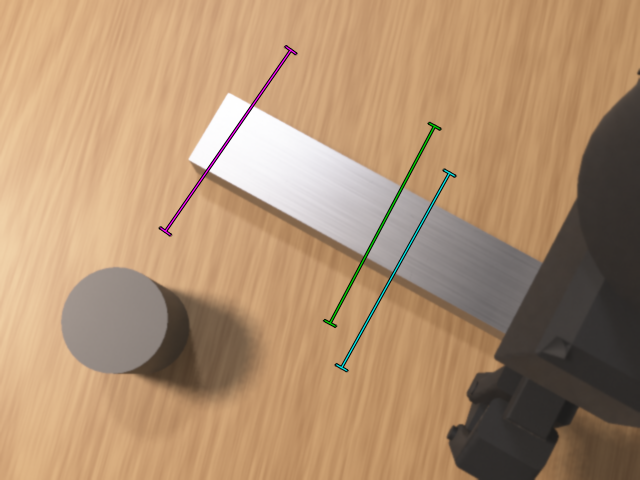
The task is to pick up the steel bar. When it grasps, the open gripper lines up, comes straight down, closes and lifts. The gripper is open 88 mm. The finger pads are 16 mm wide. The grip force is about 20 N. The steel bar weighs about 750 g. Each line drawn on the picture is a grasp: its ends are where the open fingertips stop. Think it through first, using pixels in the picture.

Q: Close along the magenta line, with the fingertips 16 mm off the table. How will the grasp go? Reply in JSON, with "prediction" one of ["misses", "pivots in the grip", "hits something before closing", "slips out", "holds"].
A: Open fingertips: [165, 231] and [290, 50]
Way in: a finger hits the cylinder at [139, 272].
Answer: {"prediction": "hits something before closing"}
